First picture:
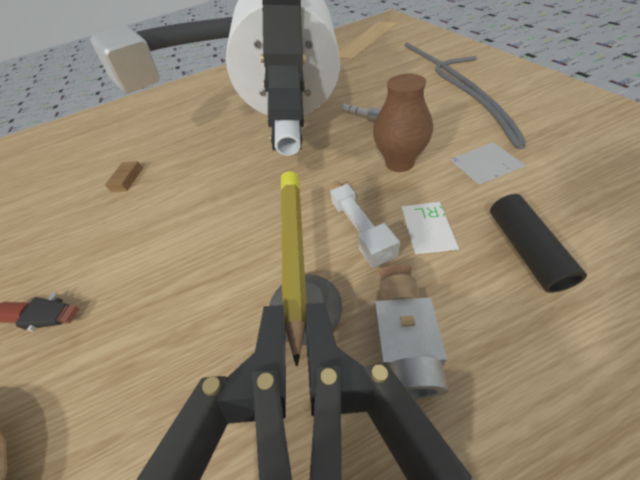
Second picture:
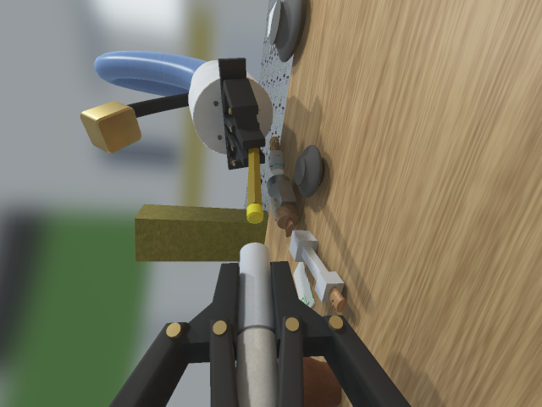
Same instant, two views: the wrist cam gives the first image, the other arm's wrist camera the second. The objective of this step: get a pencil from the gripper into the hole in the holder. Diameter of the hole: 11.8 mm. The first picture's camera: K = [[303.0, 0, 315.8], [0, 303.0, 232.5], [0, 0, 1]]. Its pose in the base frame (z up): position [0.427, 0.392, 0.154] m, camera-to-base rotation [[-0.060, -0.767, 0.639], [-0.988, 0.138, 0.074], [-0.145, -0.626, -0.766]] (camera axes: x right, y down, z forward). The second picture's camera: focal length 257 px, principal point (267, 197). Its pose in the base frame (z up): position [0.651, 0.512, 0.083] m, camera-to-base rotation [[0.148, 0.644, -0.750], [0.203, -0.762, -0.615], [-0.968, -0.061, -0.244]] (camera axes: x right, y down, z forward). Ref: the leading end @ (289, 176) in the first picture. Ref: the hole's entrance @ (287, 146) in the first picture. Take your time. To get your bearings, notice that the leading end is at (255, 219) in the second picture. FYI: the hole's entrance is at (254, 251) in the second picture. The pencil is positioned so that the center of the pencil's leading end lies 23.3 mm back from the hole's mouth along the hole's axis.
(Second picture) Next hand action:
It's lined up and straight, so guide it straight in.
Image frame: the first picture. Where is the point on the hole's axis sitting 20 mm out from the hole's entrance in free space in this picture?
(288, 171)
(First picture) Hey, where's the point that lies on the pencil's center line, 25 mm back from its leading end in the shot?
(291, 215)
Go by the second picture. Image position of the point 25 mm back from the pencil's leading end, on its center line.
(254, 191)
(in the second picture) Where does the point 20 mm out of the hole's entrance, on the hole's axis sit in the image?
(254, 222)
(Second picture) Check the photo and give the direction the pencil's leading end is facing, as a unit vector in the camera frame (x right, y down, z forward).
[0.05, 0.63, -0.77]
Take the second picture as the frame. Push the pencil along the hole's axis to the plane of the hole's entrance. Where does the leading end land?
(255, 252)
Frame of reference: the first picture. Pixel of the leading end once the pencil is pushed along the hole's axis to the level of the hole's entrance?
(288, 146)
